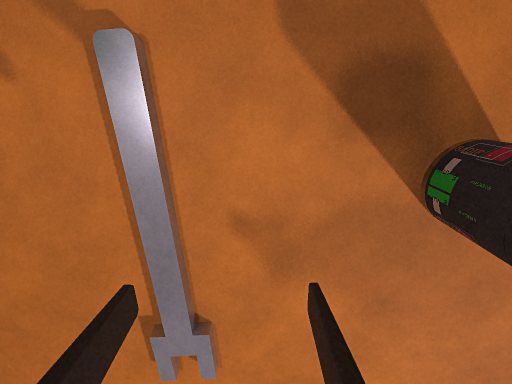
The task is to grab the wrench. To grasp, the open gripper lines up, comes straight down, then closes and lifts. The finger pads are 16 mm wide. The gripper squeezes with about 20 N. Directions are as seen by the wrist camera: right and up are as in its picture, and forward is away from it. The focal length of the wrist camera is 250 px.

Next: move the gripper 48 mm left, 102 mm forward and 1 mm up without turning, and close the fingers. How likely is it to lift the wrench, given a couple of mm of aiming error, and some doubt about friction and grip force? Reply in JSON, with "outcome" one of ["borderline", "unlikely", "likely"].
{"outcome": "likely"}
